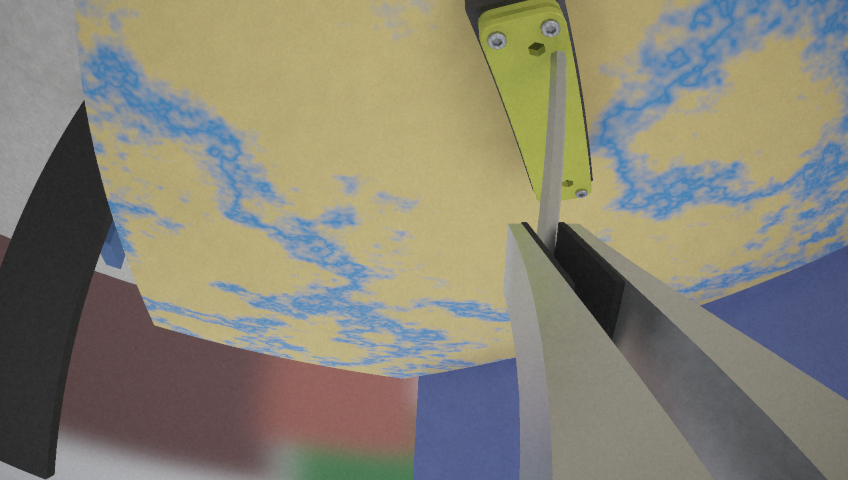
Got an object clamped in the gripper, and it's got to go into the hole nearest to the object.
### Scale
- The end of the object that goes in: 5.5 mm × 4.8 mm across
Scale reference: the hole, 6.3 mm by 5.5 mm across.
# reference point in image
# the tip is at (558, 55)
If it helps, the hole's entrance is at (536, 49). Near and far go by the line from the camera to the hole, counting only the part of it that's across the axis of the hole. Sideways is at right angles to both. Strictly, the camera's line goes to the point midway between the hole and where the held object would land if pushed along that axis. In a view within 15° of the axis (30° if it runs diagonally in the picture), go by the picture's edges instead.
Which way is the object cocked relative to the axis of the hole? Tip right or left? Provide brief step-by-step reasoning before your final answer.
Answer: Tip at (558, 55)
50 mm back along its center line: (551, 189)
If it were straight, that would be at (591, 177)
The difference has a component of 41.8 px left
At about 3.89 px/mm, that's 41.8 / 3.89 = 10.7 mm
Its tail end leans asin(10.7 / 50) = 12° that way, so its tip points right
Answer: right

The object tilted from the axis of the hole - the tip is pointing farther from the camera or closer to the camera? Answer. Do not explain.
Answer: closer

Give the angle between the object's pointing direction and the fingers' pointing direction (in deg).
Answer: 53

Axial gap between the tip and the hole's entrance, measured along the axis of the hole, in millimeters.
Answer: 3.5 mm

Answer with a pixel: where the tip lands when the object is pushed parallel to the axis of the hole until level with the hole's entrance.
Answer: (556, 49)
